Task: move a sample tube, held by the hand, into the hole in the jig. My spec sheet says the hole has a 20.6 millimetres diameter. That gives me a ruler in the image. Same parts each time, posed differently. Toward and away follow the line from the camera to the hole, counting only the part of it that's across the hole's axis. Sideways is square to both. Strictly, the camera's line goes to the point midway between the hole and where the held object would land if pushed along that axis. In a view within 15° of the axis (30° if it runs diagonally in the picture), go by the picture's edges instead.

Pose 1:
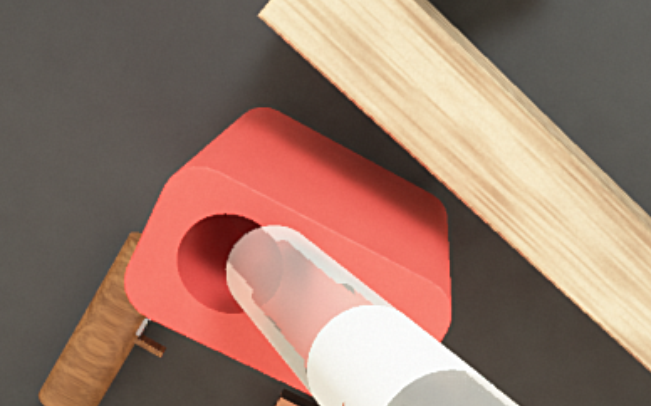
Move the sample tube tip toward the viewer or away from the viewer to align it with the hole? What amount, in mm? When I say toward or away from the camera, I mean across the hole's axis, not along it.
away, 4.9 mm
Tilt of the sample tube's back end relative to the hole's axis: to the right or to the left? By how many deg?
right, 17 degrees
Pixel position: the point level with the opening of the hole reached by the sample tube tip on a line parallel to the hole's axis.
(275, 263)
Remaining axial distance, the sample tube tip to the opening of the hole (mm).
4.8 mm

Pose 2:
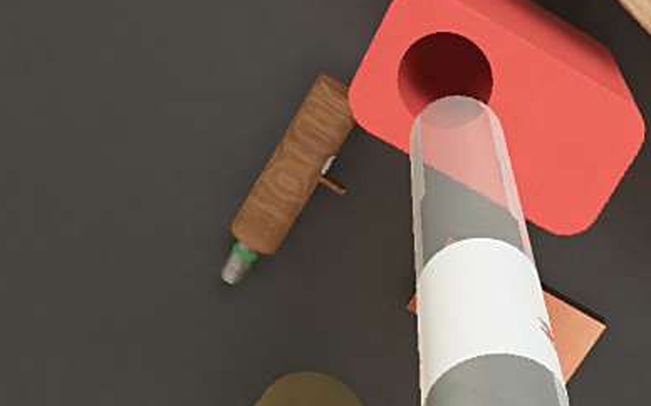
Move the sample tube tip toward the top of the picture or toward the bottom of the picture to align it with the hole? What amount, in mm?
up, 5.4 mm
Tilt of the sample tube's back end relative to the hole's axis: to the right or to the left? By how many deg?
right, 6 degrees
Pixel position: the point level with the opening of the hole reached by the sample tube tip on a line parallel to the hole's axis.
(463, 106)
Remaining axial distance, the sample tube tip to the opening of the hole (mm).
Hard to tell from nearly end-on: about 14 to 39 mm. A side view would settle it.

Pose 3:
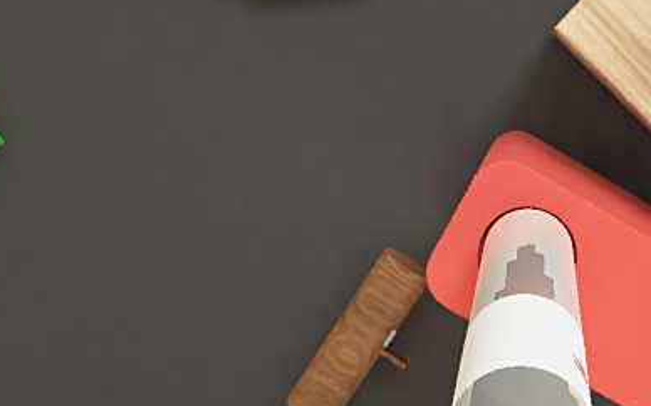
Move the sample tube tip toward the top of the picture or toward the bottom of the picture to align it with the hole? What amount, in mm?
down, 1.8 mm
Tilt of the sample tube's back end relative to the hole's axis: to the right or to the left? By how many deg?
0 degrees
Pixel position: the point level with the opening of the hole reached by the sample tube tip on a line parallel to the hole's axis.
(528, 248)
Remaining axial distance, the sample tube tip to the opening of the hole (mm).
Hard to tell from nearly end-on: about 0 to 13 mm. A side view would settle it.

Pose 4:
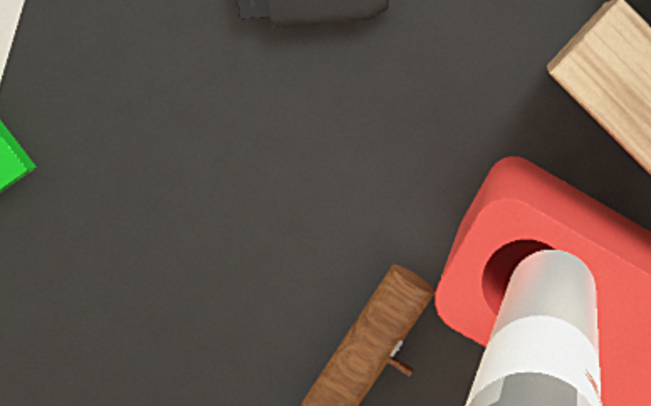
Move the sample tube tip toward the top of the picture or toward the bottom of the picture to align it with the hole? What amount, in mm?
down, 4.2 mm
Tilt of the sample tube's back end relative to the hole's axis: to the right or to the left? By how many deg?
left, 3 degrees
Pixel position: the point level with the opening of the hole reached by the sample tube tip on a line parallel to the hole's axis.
(550, 265)
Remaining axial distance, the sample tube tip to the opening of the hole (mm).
Hard to tell from nearly end-on: about 10 to 35 mm. A side view would settle it.

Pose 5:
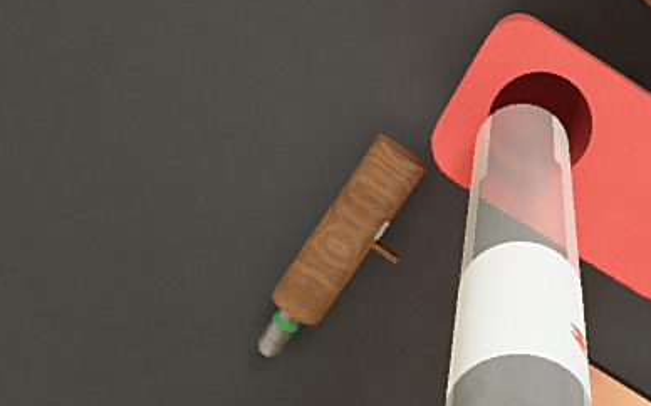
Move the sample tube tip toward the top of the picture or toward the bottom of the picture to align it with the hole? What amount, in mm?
up, 3.6 mm
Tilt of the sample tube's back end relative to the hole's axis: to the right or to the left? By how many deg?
left, 1 degree
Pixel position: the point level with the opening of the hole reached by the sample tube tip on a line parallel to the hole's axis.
(522, 144)
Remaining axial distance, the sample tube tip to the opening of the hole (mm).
Hard to tell from nearly end-on: about 0 to 12 mm. A side view would settle it.

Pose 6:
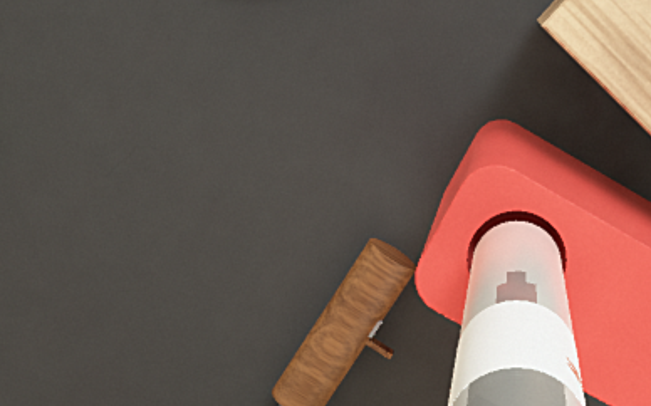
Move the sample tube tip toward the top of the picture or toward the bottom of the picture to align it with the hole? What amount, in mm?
0.0 mm
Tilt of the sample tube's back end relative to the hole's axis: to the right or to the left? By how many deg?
0 degrees
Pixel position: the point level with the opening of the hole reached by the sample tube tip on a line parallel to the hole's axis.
(516, 260)
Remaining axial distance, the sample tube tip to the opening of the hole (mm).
Hard to tell from nearly end-on: about 0 to 12 mm. A side view would settle it.

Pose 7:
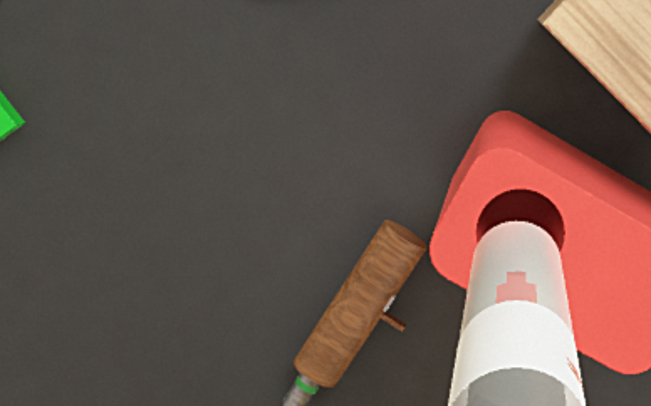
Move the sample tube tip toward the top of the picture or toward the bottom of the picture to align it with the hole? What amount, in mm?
down, 0.3 mm
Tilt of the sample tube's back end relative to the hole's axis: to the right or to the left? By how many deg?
0 degrees
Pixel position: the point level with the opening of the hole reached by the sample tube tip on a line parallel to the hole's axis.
(516, 231)
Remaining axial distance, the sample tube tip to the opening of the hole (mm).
Hard to tell from nearly end-on: about 15 to 40 mm. A side view would settle it.

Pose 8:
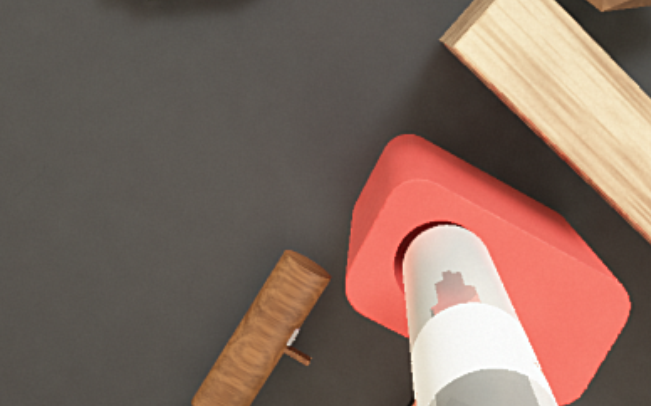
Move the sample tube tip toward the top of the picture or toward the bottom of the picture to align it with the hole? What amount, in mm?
down, 4.5 mm
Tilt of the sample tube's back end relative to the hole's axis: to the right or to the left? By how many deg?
0 degrees
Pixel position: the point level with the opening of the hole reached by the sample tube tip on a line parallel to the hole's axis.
(441, 246)
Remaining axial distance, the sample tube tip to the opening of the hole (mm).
Hard to tell from nearly end-on: about 5 to 29 mm. A side view would settle it.
